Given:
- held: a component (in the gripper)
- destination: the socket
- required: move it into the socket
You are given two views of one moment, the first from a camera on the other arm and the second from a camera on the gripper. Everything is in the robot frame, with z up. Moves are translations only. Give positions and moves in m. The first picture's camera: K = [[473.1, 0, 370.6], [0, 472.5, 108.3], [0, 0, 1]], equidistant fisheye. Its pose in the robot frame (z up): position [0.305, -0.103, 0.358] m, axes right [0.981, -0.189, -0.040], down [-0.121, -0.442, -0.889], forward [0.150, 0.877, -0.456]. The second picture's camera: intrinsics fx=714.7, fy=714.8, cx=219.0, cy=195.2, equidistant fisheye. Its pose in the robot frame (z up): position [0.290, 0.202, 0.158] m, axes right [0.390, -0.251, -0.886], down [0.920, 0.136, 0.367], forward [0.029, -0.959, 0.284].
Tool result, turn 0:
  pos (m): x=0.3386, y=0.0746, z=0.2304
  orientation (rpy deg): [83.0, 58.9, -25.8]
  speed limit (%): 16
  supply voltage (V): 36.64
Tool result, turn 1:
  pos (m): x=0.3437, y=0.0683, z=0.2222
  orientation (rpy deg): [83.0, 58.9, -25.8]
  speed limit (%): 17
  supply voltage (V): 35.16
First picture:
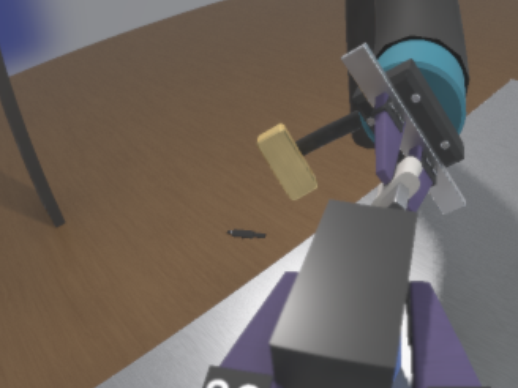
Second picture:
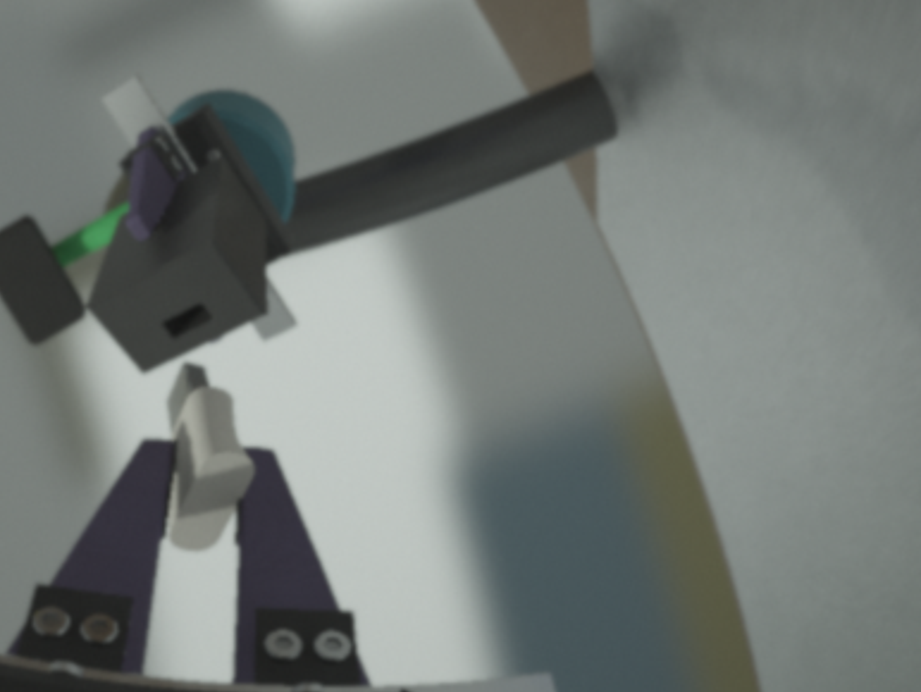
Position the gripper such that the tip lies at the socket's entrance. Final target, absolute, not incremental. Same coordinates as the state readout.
x=0.3340, y=0.0399, z=0.2267
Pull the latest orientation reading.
[83.0, 58.9, -25.8]
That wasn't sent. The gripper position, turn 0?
x=0.3386, y=0.0746, z=0.2304
